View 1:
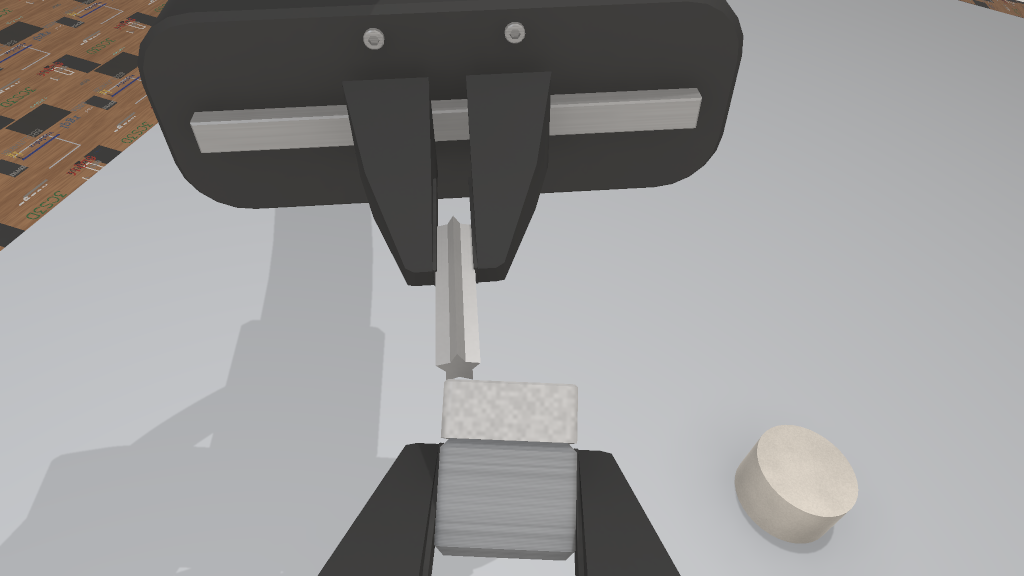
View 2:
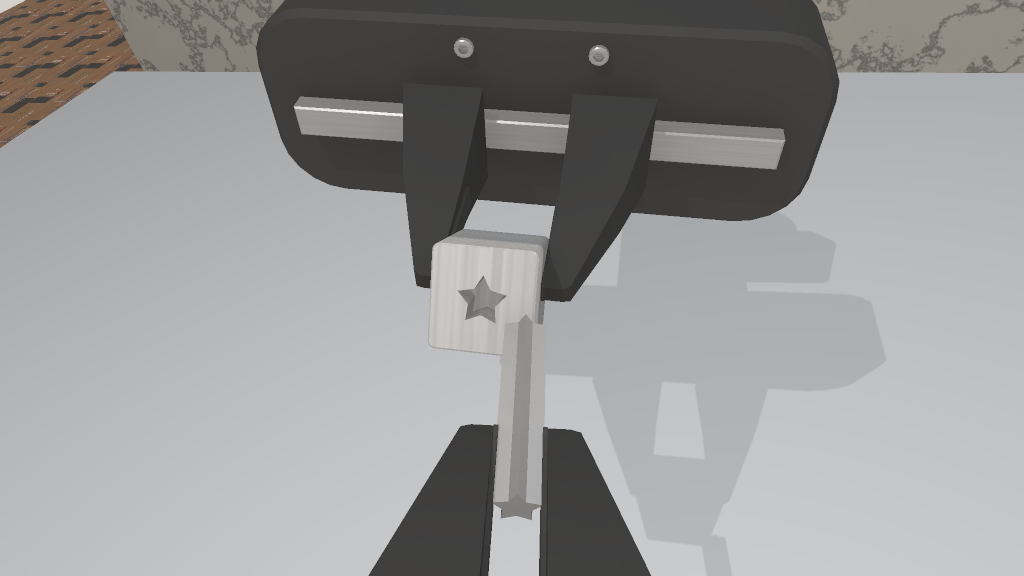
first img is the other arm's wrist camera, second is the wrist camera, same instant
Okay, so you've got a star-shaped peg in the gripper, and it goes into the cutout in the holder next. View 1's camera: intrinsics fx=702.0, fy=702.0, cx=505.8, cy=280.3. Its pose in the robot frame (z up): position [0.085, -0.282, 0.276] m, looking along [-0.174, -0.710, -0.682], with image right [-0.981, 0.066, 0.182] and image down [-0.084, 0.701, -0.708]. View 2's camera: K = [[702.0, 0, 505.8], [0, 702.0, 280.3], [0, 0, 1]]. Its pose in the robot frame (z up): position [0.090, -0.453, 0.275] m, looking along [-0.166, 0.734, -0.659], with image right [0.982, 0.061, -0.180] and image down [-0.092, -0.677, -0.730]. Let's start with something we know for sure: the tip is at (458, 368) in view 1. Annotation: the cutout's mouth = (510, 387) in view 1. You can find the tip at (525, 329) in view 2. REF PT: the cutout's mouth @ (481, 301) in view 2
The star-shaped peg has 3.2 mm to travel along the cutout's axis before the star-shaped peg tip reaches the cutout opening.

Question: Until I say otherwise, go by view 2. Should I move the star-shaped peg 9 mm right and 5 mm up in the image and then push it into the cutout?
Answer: Not yet. That move goes the wrong way. Tilt the star-shaped peg's rear end 4° left and 32° up in the image, pivoting on its tip. Move the star-shaped peg 9 mm left and 5 mm up in the image. Then slide it straight in.
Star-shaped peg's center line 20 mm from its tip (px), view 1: (456, 288)
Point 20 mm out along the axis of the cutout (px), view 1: (515, 274)
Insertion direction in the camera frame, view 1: [-0.04, 0.97, -0.24]
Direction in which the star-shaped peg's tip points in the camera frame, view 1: [0.07, 0.70, -0.71]
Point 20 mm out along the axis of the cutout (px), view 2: (460, 325)
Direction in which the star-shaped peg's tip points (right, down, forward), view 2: [0.05, -0.68, 0.74]
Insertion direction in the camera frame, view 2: [0.15, -0.18, 0.97]
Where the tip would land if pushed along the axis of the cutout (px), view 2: (527, 325)
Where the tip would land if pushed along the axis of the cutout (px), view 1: (457, 387)
